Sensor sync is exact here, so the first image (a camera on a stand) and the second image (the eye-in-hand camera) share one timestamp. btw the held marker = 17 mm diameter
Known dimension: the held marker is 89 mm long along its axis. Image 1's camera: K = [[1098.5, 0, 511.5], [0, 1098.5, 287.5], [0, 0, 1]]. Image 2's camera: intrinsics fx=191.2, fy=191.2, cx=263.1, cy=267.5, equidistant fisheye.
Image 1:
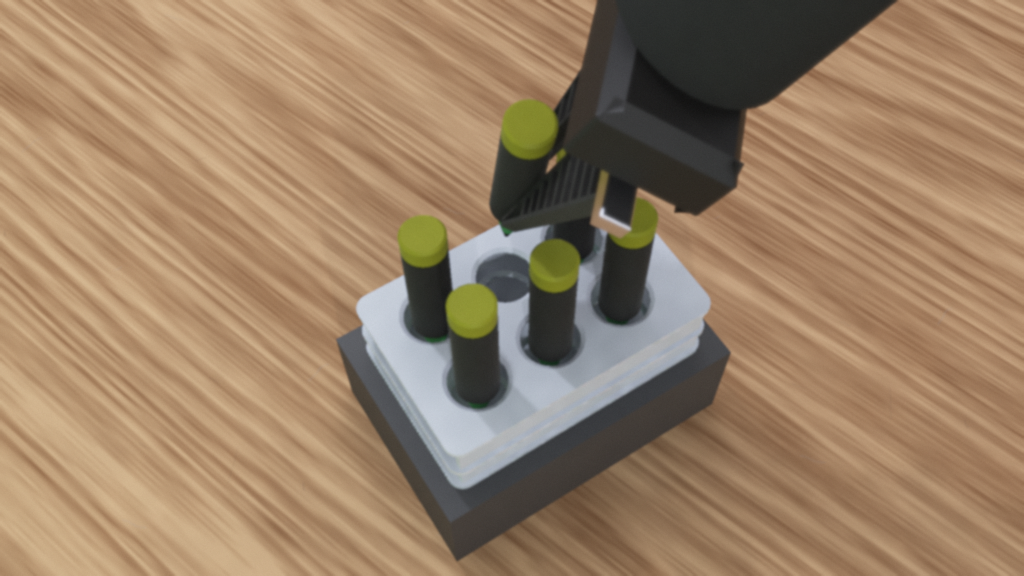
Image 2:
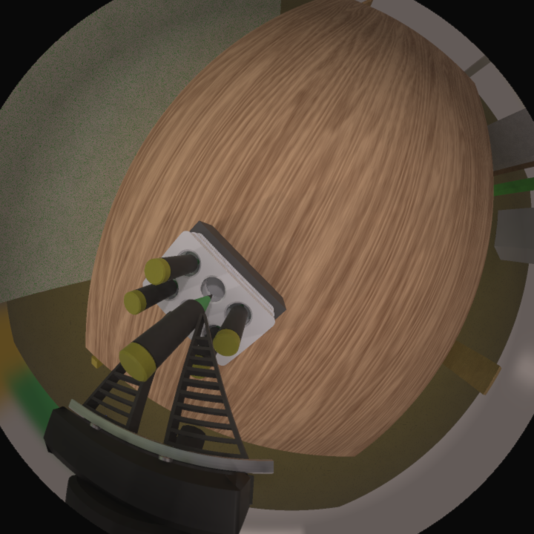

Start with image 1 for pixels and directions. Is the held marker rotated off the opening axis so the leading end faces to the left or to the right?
left
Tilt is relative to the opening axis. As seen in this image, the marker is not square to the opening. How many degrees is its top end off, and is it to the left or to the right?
5 degrees, to the right
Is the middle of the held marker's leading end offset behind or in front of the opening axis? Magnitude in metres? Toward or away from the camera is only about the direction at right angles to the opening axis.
behind, 0.0053 m
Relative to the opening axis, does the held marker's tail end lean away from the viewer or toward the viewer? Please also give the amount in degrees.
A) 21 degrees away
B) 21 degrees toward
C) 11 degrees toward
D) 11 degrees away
C
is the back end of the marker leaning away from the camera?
no
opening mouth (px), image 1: [504, 275]
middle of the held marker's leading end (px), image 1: [506, 235]
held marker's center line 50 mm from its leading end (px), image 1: [518, 177]
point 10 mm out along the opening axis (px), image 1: [504, 262]
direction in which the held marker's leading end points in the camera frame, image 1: [-0.09, 0.34, 0.94]
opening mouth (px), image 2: [212, 289]
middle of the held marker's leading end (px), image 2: [211, 295]
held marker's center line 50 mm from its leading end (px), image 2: [175, 326]
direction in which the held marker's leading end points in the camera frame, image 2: [0.18, -0.24, 0.96]
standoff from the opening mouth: 0.0208 m
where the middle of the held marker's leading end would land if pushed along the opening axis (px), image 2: [218, 289]
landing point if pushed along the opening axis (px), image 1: [506, 264]
